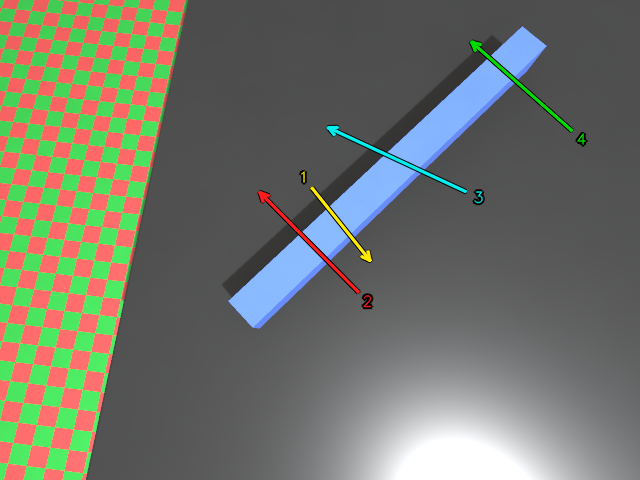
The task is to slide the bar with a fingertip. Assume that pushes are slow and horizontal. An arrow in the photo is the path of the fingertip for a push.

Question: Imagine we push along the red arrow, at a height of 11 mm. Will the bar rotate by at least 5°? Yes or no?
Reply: Yes
